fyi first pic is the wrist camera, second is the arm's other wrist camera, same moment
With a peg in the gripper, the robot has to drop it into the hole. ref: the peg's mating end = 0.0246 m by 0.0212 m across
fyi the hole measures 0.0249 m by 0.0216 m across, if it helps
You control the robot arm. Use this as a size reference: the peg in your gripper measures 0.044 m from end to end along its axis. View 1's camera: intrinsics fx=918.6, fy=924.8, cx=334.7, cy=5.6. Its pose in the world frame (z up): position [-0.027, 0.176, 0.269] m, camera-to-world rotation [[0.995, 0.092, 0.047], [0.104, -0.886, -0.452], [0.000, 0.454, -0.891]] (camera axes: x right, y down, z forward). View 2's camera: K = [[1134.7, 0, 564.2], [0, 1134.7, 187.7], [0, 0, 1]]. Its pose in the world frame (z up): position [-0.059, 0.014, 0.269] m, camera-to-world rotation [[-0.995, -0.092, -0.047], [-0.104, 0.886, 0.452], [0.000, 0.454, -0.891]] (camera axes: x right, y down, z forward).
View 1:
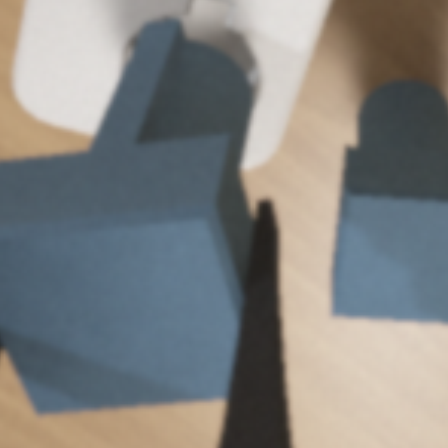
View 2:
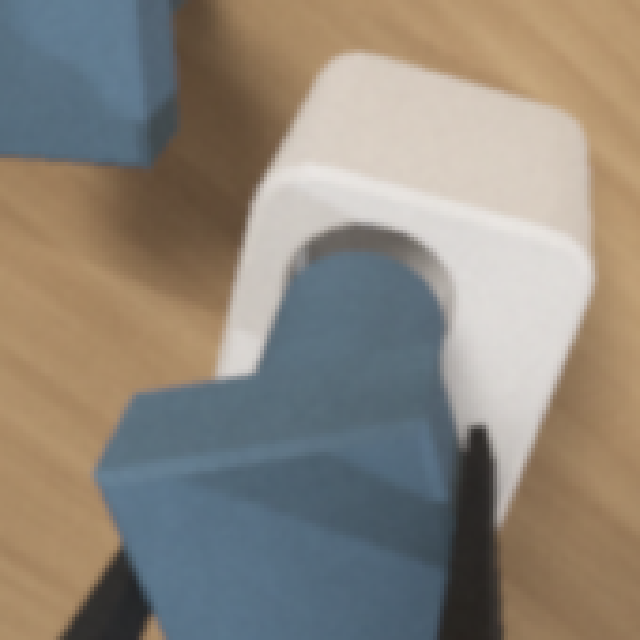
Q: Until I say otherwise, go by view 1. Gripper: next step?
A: Swing the peg's back end 3° toward the camera, pivoting on its tip. Twist it 27° clockwise, as seen from its back end. Then slide it straight in.
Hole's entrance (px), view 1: (191, 77)
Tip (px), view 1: (186, 97)
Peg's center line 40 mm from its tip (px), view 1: (124, 295)
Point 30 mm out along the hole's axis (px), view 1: (159, 197)
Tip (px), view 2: (361, 325)
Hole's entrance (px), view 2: (369, 299)
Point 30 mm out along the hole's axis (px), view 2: (326, 450)
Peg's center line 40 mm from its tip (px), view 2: (309, 549)
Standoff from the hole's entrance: 0.61 cm
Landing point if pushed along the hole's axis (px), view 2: (368, 299)
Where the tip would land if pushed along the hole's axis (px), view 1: (191, 77)

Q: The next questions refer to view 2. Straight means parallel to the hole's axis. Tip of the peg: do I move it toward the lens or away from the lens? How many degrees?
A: Toward the lens, 3°

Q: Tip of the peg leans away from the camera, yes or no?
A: Yes
